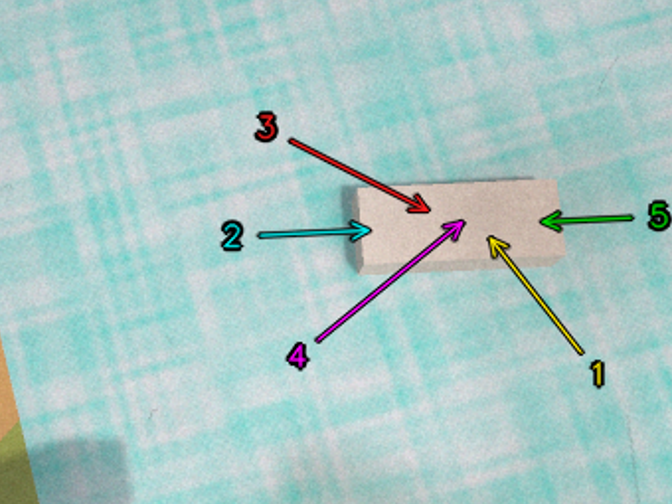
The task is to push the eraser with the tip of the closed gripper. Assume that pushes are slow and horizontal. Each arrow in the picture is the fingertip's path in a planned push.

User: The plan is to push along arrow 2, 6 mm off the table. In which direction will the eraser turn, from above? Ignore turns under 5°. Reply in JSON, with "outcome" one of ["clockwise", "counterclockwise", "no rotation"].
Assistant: {"outcome": "no rotation"}
